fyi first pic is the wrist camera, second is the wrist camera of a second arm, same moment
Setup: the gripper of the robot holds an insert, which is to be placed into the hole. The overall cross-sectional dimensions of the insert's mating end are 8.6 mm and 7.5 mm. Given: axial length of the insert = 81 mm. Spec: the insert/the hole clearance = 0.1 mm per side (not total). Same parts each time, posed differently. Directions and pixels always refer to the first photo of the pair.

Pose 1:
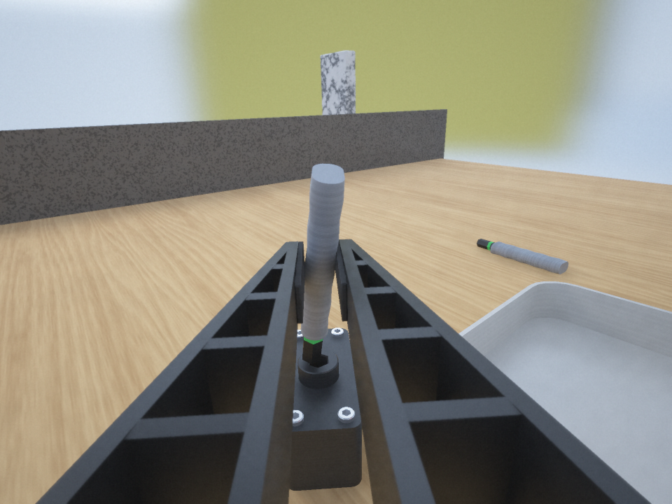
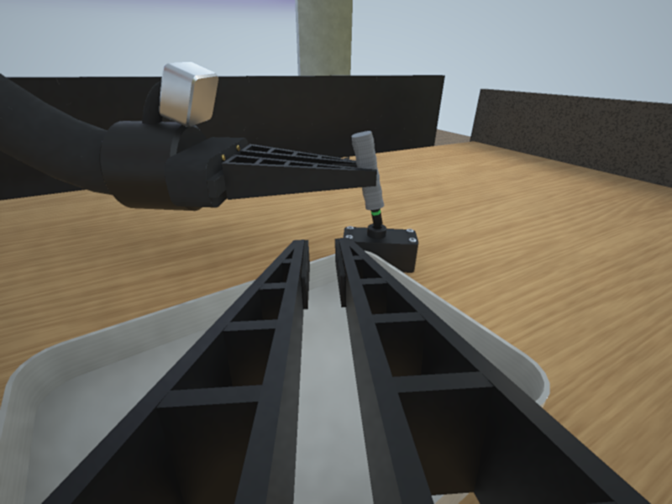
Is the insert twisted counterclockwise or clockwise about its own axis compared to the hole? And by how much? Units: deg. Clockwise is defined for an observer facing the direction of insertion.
0.0°
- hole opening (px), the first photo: x=318, y=360
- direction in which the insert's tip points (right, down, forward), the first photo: [-0.10, 0.82, 0.56]
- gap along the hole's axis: 1.4 mm

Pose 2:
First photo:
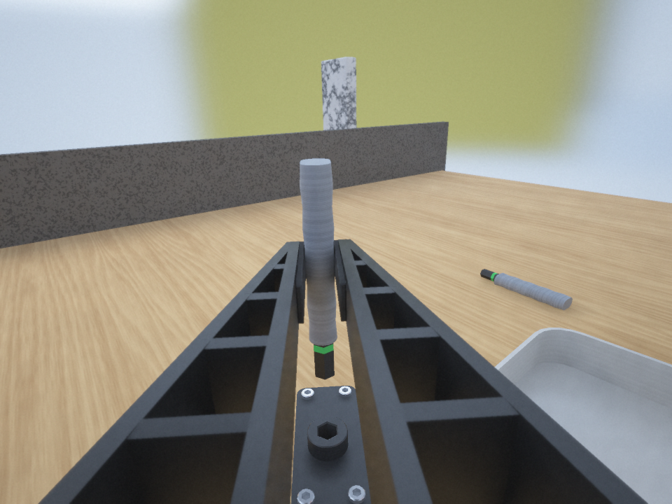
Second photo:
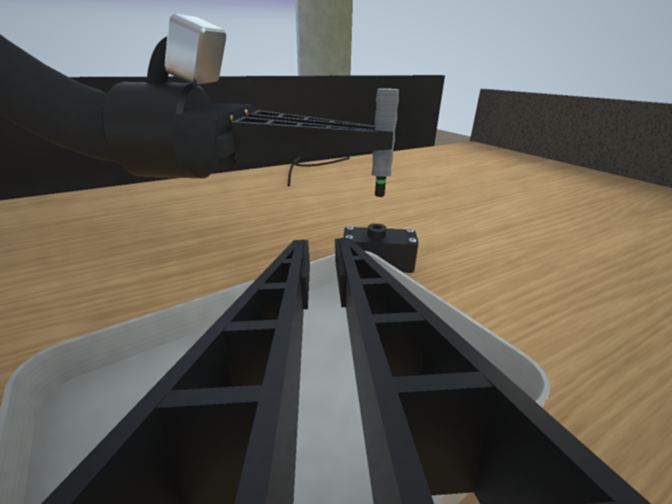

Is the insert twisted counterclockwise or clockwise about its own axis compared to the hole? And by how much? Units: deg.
0.0°
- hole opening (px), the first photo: x=327, y=430
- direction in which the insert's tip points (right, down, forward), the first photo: [0.03, 0.93, 0.36]
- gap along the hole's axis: 29.4 mm

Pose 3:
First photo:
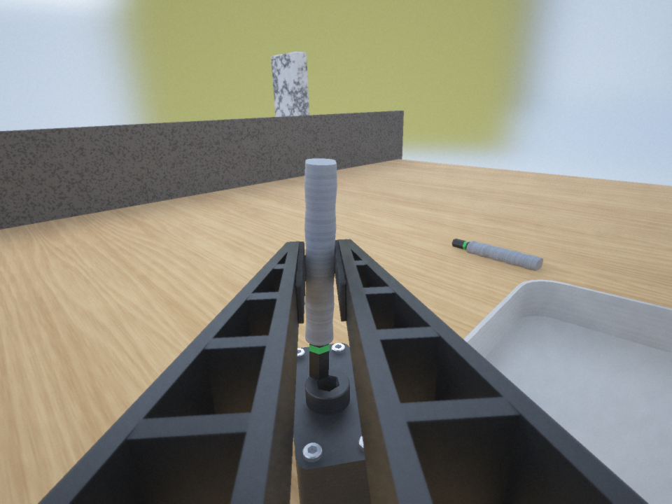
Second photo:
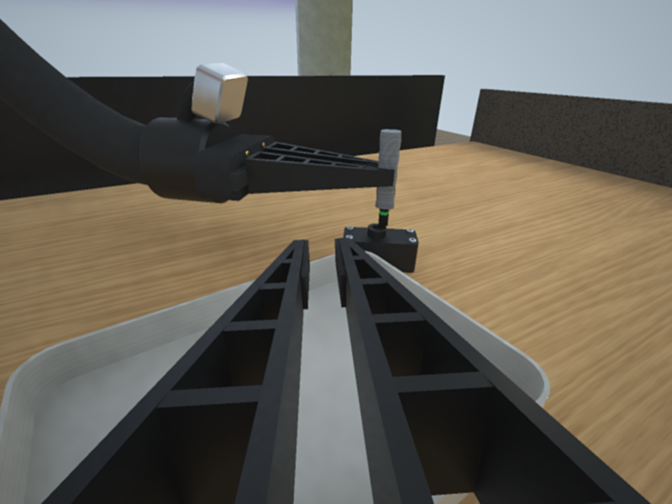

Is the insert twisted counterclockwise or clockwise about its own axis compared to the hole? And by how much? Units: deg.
clockwise, 6.9°
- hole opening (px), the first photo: x=327, y=382
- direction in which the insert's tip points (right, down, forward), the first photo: [-0.02, 0.93, 0.36]
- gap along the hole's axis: 0.9 mm

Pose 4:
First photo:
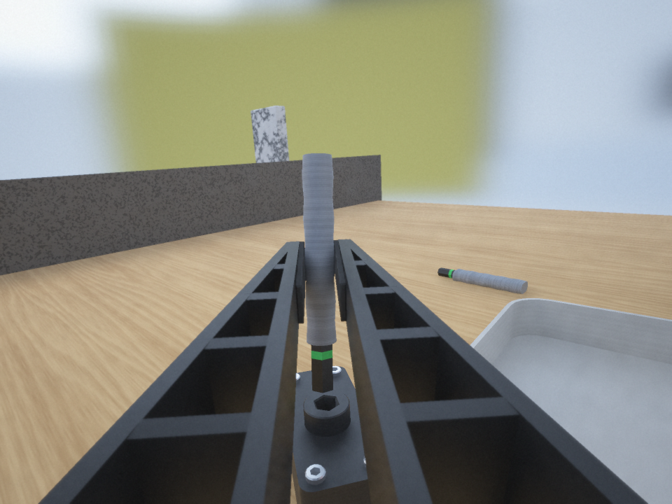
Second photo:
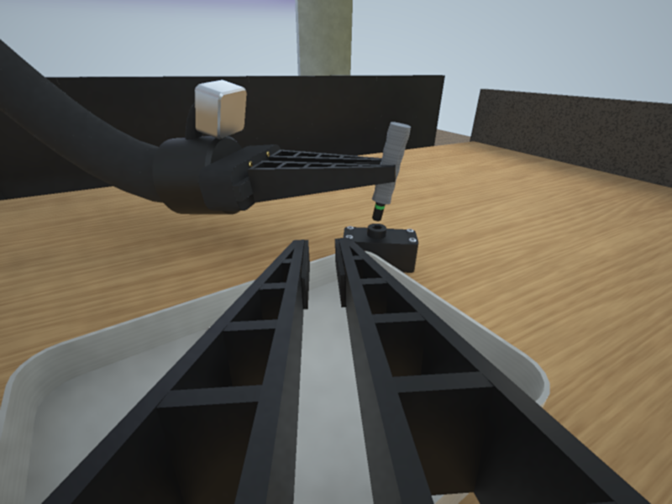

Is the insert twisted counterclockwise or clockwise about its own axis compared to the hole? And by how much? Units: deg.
clockwise, 10.3°
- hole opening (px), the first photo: x=326, y=402
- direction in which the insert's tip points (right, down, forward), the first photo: [0.02, 1.00, 0.09]
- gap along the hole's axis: 7.0 mm
